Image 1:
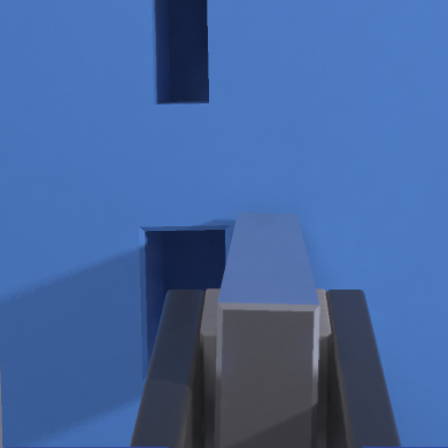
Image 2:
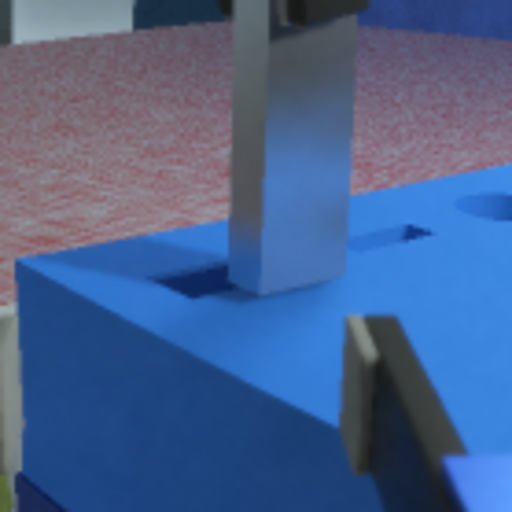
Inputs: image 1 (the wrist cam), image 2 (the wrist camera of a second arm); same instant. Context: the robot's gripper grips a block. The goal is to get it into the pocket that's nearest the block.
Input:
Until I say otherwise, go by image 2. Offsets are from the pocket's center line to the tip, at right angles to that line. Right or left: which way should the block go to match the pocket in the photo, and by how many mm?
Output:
Left, 14 mm
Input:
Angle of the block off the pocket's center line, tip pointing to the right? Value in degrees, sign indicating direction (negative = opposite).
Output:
0
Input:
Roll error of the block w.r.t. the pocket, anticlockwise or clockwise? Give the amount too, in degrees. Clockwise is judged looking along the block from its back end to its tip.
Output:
clockwise, 3°
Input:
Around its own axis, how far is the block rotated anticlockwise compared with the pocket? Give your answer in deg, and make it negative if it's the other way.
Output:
-3
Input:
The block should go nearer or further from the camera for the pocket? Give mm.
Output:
Further, 8 mm.
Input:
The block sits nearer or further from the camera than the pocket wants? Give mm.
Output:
Nearer, 8 mm.
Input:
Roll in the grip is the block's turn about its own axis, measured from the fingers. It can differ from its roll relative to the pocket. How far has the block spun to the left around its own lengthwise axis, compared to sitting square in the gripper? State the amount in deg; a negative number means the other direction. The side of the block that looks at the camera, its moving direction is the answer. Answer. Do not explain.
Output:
+1
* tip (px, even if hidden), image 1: x=265, y=274
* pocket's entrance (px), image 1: x=186, y=303
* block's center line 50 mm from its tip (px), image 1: x=265, y=332
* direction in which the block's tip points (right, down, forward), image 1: [0.00, -0.03, 1.00]
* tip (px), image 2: x=286, y=281
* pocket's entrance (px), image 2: x=221, y=275
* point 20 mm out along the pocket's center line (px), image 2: x=224, y=187
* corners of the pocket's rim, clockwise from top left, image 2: x=150, y=277, x=247, y=256, x=291, y=273, x=192, y=297
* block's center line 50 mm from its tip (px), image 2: x=296, y=45
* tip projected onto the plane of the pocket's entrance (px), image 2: x=286, y=289
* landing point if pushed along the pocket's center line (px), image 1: x=265, y=272
